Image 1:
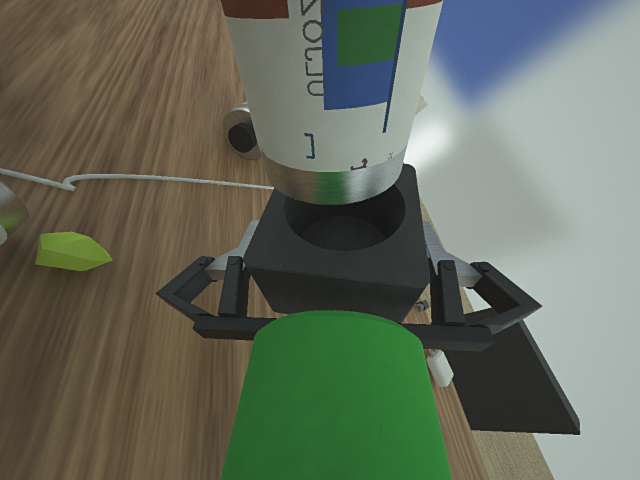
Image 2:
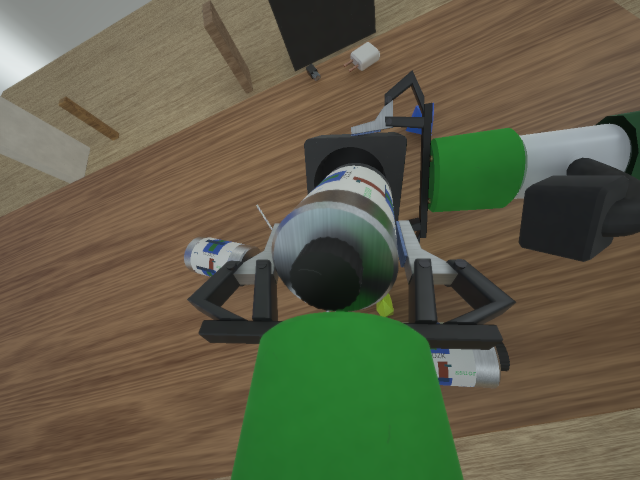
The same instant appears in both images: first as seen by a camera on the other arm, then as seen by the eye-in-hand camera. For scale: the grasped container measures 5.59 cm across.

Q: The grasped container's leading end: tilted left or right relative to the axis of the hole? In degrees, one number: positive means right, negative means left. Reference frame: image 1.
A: 0
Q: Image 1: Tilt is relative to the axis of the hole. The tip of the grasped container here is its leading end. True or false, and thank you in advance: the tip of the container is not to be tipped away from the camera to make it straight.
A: False
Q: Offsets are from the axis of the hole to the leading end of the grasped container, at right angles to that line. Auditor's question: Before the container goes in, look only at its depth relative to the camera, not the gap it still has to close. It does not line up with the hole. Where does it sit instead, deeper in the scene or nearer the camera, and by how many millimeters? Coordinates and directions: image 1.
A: Nearer the camera, 6.2 mm
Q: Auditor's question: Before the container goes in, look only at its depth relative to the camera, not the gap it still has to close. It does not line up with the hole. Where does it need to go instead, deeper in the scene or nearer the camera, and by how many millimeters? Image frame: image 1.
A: Deeper in the scene, 6.2 mm
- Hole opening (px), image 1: [343, 201]
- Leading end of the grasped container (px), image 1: [332, 165]
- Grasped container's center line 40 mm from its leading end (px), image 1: [331, 42]
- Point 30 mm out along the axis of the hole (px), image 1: [344, 149]
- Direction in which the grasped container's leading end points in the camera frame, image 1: [0.05, 0.66, 0.75]
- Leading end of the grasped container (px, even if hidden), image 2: [354, 199]
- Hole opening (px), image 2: [349, 185]
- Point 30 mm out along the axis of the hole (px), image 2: [346, 194]
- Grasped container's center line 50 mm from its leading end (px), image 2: [345, 223]
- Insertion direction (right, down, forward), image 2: [0.19, -0.45, 0.87]
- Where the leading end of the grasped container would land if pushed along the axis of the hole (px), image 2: [356, 190]
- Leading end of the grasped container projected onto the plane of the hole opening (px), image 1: [333, 210]
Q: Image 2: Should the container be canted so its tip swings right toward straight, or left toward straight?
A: Left
